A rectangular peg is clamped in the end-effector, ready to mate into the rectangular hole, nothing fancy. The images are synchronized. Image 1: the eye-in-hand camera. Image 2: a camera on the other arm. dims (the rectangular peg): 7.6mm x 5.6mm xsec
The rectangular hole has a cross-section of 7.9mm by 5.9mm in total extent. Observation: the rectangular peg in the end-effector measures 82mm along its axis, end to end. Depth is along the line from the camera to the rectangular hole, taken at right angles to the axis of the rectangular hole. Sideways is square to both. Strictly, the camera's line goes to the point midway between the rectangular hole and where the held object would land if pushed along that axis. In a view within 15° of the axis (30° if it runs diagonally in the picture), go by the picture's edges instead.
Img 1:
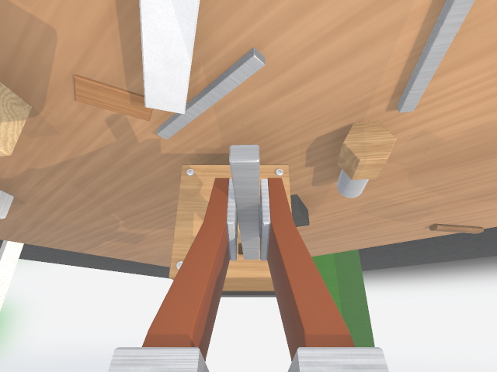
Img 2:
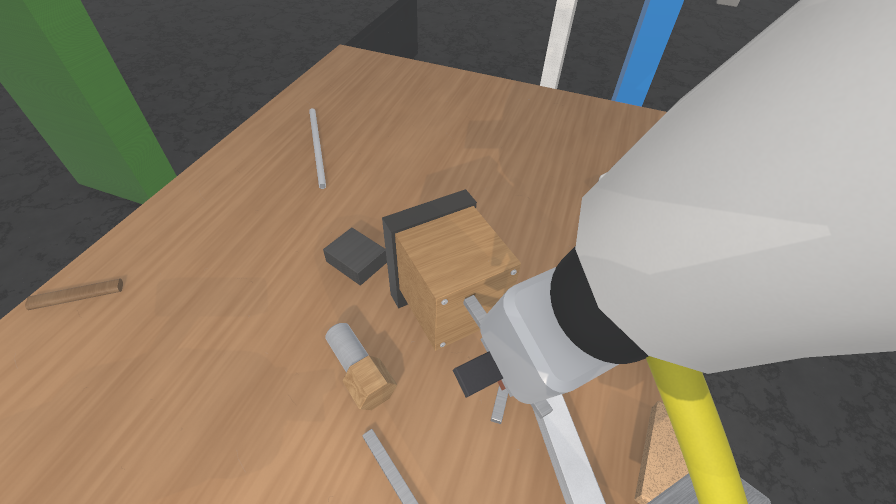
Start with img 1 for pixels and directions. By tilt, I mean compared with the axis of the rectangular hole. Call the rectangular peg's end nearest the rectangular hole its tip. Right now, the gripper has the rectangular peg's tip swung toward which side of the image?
Right
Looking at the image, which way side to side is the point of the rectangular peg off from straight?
Right
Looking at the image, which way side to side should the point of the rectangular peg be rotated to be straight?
Left
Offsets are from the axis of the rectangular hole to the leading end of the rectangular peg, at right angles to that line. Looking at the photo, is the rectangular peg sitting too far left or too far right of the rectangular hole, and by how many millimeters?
Too far right, 2.7 mm
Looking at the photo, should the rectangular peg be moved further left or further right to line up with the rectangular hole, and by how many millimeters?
Further left, 2.7 mm
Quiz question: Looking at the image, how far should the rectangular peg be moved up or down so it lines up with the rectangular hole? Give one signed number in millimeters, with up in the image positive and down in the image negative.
+3.4 mm
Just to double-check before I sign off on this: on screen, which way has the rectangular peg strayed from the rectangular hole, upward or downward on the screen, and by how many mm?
Downward, 3.4 mm
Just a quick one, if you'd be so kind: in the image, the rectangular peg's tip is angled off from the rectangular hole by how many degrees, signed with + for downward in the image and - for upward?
+5°
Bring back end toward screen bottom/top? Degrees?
Toward screen bottom, 5°
